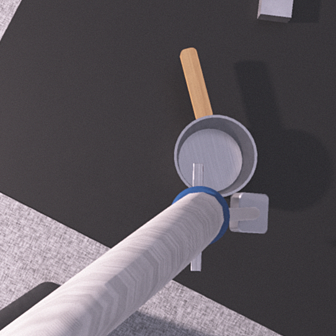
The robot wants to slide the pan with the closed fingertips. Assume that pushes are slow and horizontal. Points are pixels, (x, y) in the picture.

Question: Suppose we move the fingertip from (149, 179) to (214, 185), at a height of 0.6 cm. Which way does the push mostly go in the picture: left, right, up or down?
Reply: right

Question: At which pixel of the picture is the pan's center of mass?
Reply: (211, 154)

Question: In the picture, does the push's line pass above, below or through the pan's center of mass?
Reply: Below it

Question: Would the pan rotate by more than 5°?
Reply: Yes
